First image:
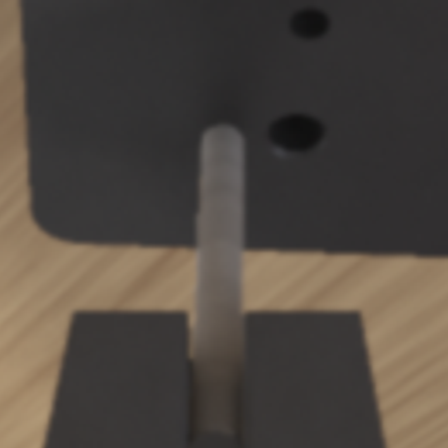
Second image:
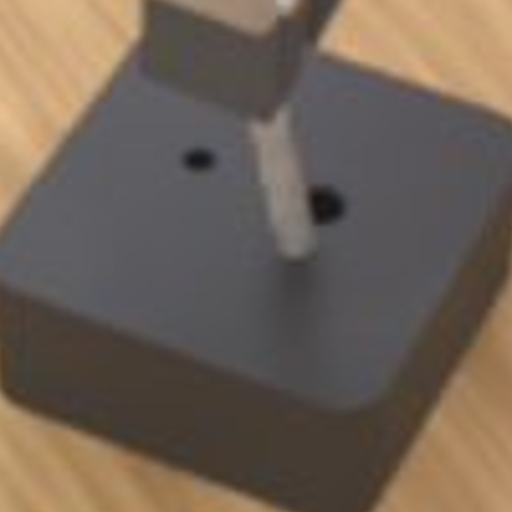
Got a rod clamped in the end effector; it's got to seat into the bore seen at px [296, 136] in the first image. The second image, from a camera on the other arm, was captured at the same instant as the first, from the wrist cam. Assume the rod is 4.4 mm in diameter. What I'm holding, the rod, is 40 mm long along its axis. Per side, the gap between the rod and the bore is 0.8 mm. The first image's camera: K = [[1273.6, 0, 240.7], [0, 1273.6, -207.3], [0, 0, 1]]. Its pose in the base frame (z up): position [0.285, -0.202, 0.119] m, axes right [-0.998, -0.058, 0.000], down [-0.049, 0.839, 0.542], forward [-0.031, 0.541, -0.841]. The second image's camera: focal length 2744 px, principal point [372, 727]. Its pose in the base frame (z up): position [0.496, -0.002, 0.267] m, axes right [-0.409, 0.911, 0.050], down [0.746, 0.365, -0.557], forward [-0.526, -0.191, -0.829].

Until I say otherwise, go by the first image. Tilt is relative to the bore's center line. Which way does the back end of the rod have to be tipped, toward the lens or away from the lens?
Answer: Away from the lens
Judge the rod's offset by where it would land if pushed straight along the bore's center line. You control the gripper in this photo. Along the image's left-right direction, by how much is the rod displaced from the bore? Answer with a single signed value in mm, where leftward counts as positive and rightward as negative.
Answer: +8 mm
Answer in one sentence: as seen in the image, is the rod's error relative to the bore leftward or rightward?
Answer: Its error is leftward.
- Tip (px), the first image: [222, 141]
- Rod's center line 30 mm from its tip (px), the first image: [218, 351]
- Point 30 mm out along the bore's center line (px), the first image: [308, 395]
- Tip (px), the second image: [297, 244]
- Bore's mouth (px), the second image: [320, 204]
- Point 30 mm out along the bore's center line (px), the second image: [329, 16]
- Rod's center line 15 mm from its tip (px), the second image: [275, 148]
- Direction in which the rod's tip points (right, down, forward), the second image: [0.15, 0.61, 0.78]
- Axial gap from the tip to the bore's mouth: 1 mm
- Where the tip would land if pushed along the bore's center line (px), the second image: [297, 248]
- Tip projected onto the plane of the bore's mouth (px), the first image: [222, 137]
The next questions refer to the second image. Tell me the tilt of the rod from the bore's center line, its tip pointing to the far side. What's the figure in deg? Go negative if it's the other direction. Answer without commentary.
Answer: -4
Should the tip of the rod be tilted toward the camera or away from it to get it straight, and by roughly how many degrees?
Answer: Away from the camera, 4°
